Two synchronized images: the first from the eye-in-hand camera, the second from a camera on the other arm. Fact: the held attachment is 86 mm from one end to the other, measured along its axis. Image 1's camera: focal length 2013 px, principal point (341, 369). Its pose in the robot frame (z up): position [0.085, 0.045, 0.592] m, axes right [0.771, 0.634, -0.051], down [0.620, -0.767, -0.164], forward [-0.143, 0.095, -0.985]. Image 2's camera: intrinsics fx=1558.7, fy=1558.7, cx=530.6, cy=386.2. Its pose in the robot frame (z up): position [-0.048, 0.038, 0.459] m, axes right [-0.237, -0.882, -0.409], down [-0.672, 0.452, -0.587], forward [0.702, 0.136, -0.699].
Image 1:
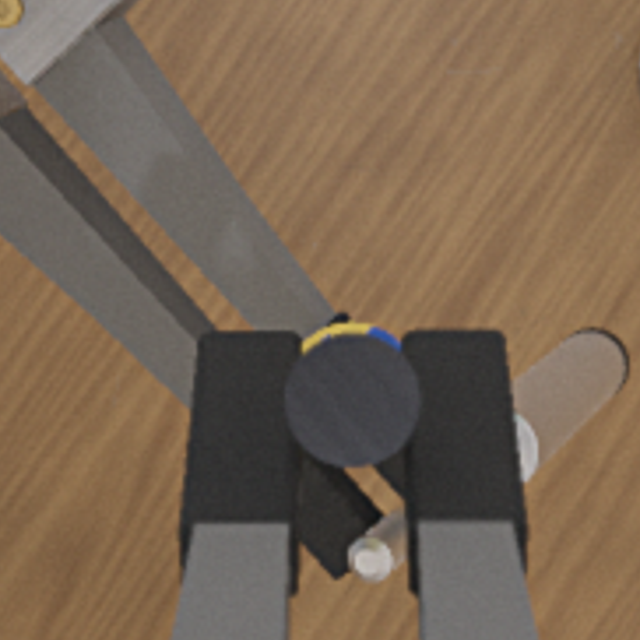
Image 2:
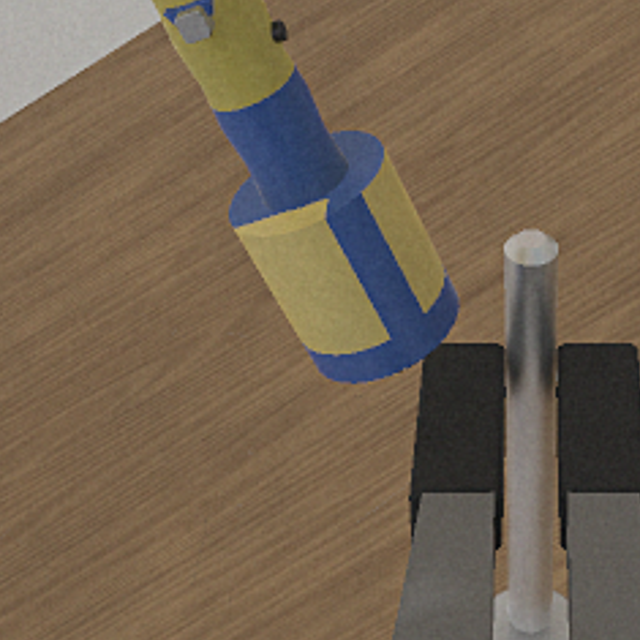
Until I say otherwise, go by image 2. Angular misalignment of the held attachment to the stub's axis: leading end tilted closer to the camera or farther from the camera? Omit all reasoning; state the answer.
closer
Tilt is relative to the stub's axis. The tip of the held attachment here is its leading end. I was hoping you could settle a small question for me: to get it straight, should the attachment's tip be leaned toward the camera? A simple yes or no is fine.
No
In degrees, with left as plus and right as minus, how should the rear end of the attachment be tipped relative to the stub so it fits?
-20°
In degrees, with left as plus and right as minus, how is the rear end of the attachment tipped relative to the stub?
+20°
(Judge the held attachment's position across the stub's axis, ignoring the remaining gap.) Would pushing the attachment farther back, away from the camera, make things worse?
No
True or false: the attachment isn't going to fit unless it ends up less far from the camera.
False
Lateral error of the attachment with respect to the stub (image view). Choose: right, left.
Left
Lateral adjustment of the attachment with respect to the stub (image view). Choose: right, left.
Right
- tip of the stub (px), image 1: (366, 562)
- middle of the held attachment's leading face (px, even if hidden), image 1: (352, 388)
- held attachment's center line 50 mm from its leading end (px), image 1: (352, 394)
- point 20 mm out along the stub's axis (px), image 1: (309, 613)
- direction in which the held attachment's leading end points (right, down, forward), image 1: [0.01, 0.00, 1.00]
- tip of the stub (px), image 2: (531, 238)
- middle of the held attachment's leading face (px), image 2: (387, 330)
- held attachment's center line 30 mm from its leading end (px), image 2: (229, 43)
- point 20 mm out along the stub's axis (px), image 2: (531, 60)
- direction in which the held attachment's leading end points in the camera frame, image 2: [0.35, 0.72, 0.61]
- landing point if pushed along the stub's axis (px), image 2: (389, 351)
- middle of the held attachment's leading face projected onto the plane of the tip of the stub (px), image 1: (359, 384)
